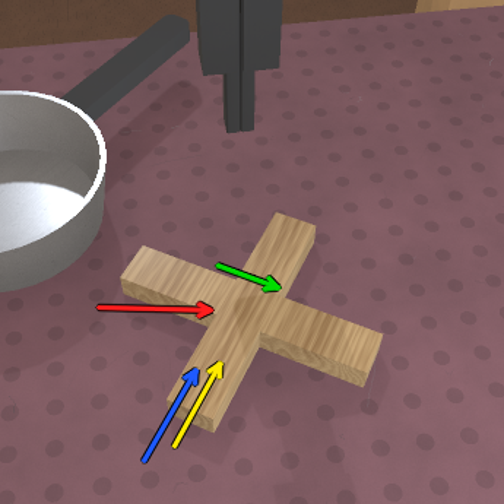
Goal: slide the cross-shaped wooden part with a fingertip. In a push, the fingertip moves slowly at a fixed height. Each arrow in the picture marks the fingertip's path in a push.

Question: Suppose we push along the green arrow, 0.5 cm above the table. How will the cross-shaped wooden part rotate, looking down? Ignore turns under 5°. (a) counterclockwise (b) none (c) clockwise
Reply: c
